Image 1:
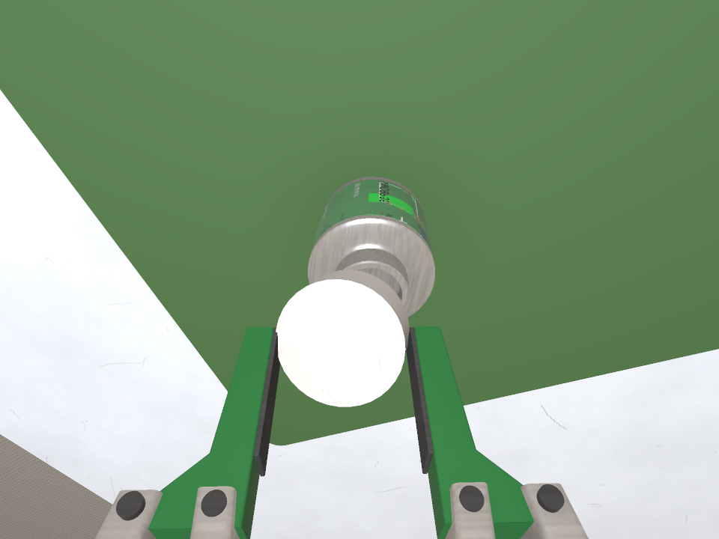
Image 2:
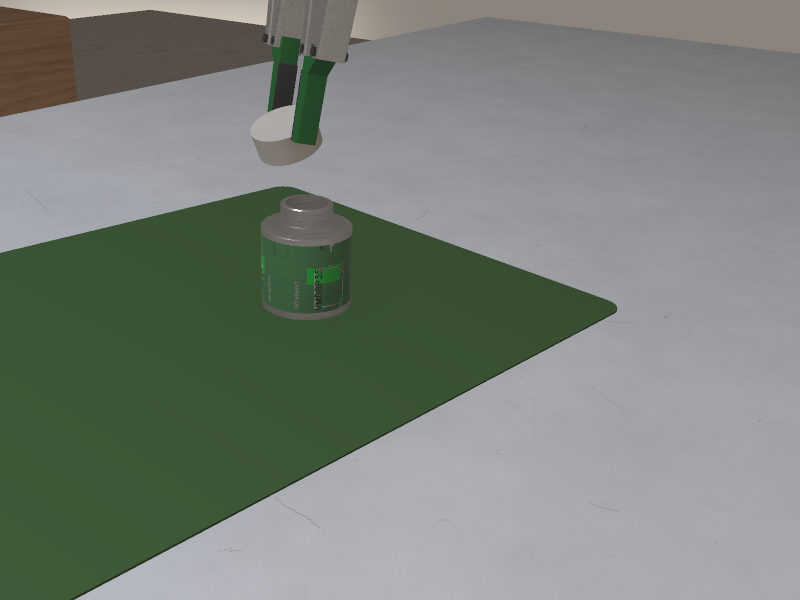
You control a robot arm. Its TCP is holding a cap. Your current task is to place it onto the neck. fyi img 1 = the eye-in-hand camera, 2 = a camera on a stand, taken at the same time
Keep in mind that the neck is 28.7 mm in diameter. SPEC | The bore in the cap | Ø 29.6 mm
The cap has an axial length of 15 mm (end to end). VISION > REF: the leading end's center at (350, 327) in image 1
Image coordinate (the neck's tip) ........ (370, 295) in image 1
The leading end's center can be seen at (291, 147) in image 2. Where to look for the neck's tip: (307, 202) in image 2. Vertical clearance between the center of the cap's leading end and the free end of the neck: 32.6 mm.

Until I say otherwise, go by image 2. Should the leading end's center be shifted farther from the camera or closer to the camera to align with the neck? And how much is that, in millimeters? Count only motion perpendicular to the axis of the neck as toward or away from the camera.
Farther, 8.5 mm

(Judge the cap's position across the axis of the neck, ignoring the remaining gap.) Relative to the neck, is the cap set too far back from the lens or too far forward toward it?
Too far forward toward the lens, 8.5 mm.

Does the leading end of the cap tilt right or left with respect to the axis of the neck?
Right

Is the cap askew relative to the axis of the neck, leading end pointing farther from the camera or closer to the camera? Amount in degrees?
Farther, 15°

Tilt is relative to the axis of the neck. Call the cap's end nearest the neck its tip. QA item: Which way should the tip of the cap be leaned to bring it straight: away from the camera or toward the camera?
The tip should be leaned 15° toward the camera.

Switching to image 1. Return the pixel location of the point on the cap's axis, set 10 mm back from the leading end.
(342, 338)

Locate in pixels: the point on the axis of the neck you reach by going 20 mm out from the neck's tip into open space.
(368, 330)

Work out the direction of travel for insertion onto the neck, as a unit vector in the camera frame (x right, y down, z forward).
[0.05, -0.51, 0.86]

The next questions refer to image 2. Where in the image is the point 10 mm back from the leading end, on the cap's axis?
(285, 130)

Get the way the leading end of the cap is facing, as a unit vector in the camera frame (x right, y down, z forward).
[0.22, 0.74, 0.64]

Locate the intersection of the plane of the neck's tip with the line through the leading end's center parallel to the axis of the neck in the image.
(291, 207)

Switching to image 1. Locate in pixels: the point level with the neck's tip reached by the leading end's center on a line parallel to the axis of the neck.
(356, 269)
